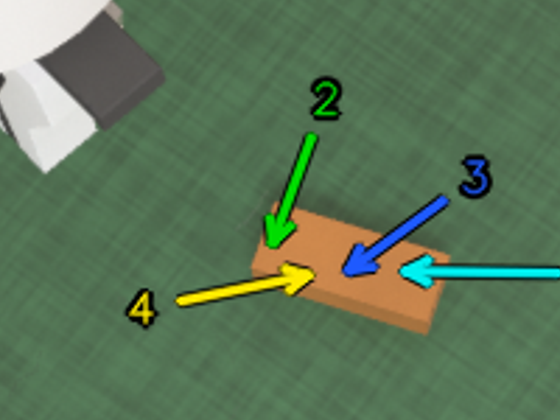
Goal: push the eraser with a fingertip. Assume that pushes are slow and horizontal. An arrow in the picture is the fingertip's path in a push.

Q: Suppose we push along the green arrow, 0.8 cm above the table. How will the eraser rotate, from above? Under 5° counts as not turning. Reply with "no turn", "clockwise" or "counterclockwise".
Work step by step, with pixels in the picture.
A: The push goes from (311, 136) to (272, 242).
In the picture, it goes mostly down.
The center of mass is at (351, 268).
The push's line passes left of the center of mass.
Pushing down, left of the center of mass, turns it counterclockwise.
Answer: counterclockwise
